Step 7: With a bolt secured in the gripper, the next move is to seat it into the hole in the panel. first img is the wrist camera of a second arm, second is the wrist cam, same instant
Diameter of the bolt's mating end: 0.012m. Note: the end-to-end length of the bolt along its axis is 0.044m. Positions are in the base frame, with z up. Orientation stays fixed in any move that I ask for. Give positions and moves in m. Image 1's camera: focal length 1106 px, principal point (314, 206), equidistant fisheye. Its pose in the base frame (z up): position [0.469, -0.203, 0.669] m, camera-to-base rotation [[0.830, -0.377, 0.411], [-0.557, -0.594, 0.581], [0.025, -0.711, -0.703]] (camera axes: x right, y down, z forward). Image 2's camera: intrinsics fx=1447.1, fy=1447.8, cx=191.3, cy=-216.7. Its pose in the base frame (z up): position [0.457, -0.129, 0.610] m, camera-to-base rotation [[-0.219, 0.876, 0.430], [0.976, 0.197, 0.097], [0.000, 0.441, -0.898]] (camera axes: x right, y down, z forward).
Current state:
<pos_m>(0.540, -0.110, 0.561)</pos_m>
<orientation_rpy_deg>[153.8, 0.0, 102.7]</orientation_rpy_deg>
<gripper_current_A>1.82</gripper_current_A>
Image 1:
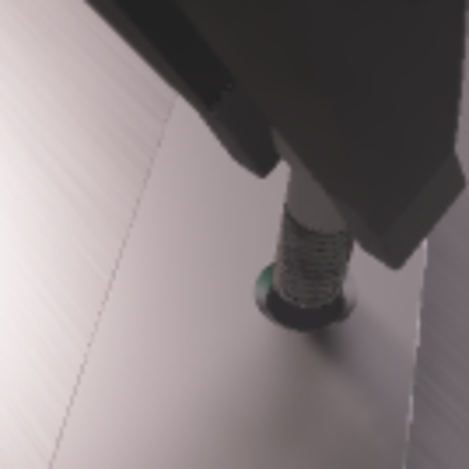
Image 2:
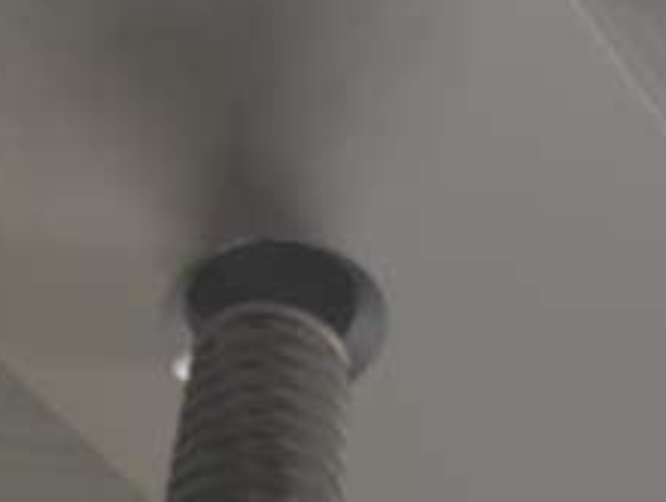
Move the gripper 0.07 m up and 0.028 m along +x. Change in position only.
(0.028, 0.000, 0.070)

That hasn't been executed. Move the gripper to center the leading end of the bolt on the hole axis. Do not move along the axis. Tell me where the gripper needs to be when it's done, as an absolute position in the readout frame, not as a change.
(0.540, -0.110, 0.561)

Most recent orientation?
[153.8, 0.0, 102.7]
